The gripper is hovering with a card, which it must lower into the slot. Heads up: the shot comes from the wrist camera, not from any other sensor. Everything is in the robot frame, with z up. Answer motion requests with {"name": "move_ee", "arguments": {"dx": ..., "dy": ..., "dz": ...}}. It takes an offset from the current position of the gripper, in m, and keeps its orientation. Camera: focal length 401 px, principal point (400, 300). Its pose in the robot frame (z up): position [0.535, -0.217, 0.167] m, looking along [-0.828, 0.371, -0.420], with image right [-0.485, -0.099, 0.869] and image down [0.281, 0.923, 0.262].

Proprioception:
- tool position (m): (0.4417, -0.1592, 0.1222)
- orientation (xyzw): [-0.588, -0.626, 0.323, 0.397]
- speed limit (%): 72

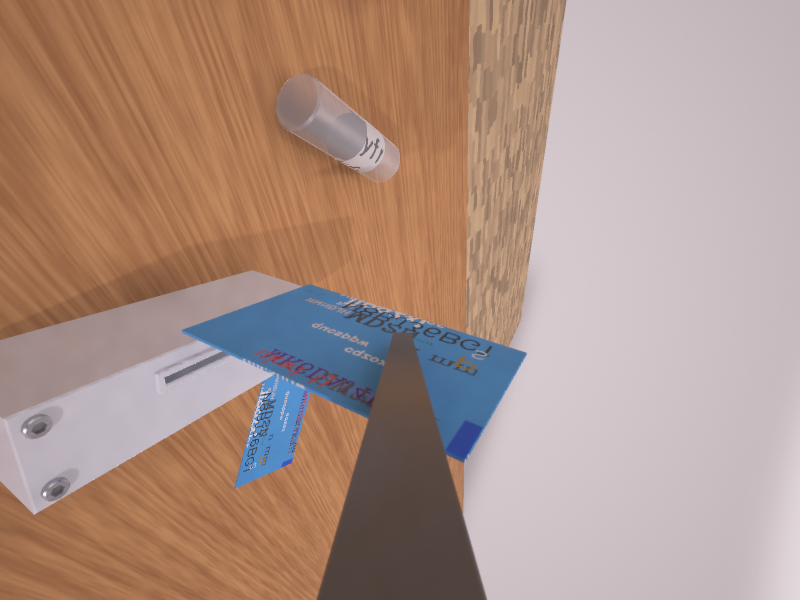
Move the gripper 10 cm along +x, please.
{"name": "move_ee", "arguments": {"dx": 0.1000, "dy": 0.0000, "dz": 0.0000}}
